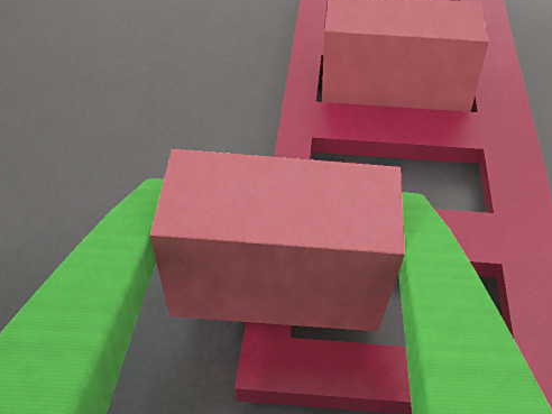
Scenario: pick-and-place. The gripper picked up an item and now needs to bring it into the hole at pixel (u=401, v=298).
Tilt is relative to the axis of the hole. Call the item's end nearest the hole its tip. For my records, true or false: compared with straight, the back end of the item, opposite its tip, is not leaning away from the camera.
True

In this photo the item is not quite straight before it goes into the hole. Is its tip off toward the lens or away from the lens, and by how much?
Away from the lens, 4°

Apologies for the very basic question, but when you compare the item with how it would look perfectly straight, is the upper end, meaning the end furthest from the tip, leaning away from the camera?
No

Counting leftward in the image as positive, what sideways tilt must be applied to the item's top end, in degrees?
3°

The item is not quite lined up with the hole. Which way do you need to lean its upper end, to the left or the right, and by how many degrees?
To the left, 3°

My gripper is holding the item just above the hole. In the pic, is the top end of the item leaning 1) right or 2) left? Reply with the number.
1

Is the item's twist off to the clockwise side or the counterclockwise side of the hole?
counterclockwise

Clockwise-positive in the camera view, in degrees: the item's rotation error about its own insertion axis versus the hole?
-2°

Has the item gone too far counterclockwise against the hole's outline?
Yes

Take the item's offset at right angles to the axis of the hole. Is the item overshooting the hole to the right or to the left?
left

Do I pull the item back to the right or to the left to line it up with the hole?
right
